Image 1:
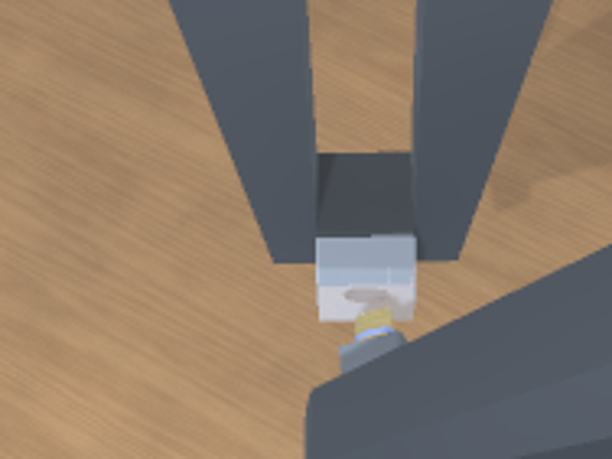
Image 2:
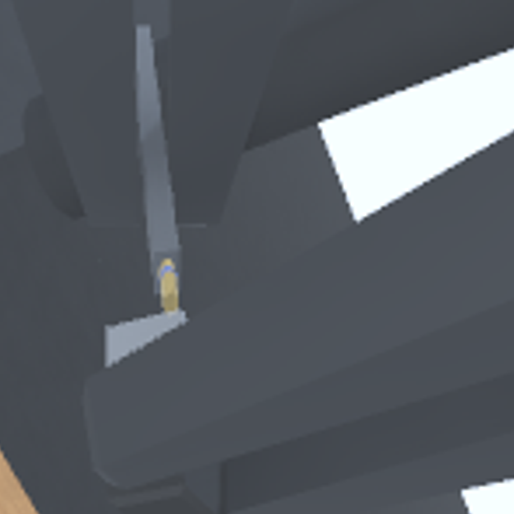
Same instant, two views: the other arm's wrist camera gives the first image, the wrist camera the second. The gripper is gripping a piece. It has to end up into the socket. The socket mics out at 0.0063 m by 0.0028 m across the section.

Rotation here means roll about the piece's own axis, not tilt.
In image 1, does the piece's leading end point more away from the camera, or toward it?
away

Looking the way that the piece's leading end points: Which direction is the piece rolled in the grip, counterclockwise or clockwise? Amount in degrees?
0°

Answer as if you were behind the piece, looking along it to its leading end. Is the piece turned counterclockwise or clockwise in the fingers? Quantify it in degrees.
0°
